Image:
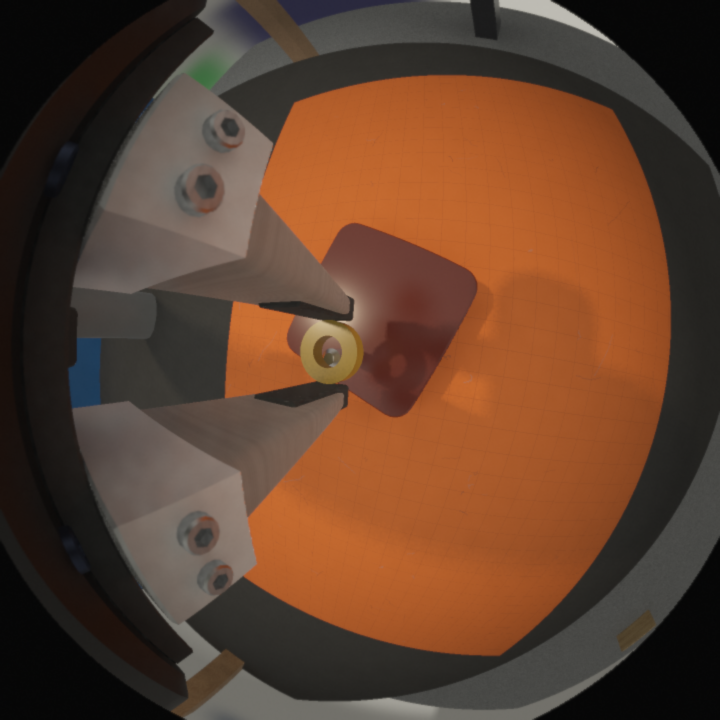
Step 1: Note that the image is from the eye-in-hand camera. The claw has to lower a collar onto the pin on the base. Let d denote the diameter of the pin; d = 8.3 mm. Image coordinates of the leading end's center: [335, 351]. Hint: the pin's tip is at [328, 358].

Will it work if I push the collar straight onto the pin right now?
Not yet. Shift the collar 2.6 mm toward the bottom of the picture and 3.6 mm away from the viewer. Then push it straight on.
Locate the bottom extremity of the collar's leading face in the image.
[336, 381]
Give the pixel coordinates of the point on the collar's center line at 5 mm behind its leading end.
[329, 351]
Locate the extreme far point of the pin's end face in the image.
[323, 359]
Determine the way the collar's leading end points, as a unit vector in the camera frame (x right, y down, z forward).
[0.35, -0.02, 0.94]
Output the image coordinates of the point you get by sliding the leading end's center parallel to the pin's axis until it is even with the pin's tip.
[336, 351]
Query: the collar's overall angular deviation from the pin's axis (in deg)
0
